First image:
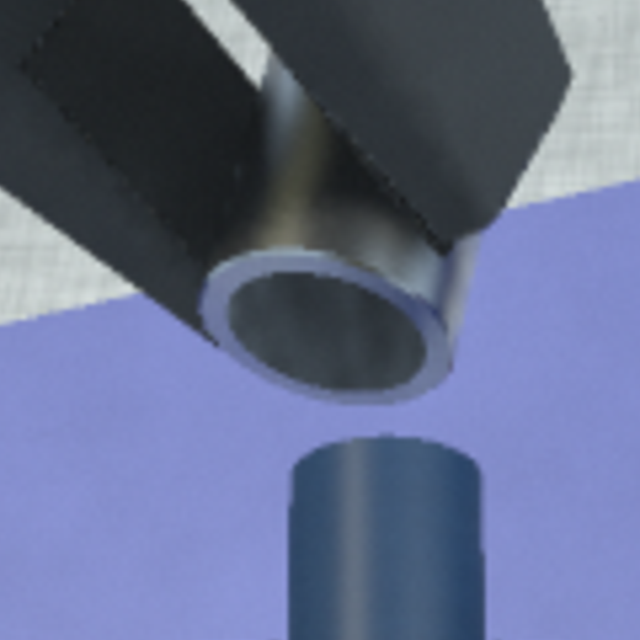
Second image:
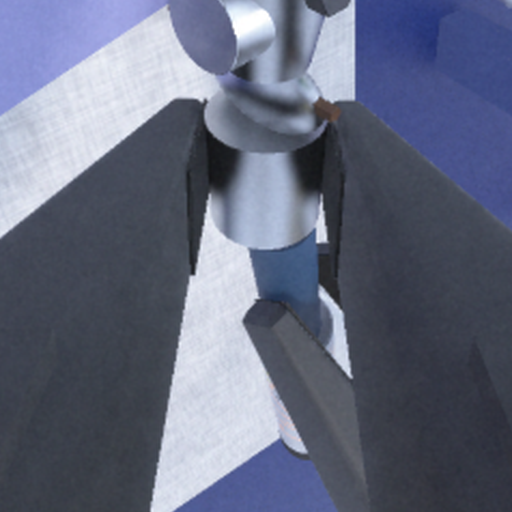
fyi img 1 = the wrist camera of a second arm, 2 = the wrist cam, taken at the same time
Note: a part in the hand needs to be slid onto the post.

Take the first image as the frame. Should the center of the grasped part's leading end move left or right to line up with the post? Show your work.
Leading end at x=326, y=335, post at x=386, y=480
Gap along the axis ≈ 10.5 mm
Pushed straight on, it lands at x=324, y=469
Its miss has a component of 61.5 px left
Scale that way ≈ 14.14 px/mm
Offset = 61.5 / 14.14 = 4.3 mm
Answer: Right
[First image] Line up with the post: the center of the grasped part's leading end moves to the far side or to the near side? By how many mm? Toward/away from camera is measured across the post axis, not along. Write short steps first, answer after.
The first image: leading end at x=326, y=335, post at x=386, y=480
The second image: leading end at x=264, y=209, post at x=278, y=219
Let g be the gap along the axis, d the offset away from the first image's camera, and s the offset to the right in the first image
s ≈ -4.3 mm
In the first image it looks 10.2 mm out along the axis: 0.9 g - 0.43 d - 0.01 s = 10.2
In the second image it looks 2.2 mm out along the axis: 0.54 g + 0.62 d + 0.56 s = 2.2
Solving: g = 10.5 mm, d = -1.7 mm
Answer: 1.7 mm to the far side
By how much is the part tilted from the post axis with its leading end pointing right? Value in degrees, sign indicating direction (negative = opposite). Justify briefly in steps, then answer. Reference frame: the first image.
Leading end at x=326, y=335
10 mm back along its center line: x=355, y=220
If it were straight, that would be at x=327, y=213
The difference has a component of 28.0 px right
At about 13.61 px/mm, that's 28.0 / 13.61 = 2.1 mm
Its tail end leans asin(2.1 / 10) = 12° that way, so its leading end points left
Answer: -12
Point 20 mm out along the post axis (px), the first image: x=386, y=232
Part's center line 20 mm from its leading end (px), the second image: x=266, y=118
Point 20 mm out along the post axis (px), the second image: x=269, y=155
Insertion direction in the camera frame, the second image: [0.10, 0.59, 0.80]
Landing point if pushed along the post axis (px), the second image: x=270, y=240
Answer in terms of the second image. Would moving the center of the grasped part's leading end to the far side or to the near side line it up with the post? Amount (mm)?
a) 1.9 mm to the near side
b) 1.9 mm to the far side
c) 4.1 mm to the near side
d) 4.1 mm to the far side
d
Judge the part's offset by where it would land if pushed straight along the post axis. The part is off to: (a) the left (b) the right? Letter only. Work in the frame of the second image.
a
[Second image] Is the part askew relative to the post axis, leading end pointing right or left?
Left
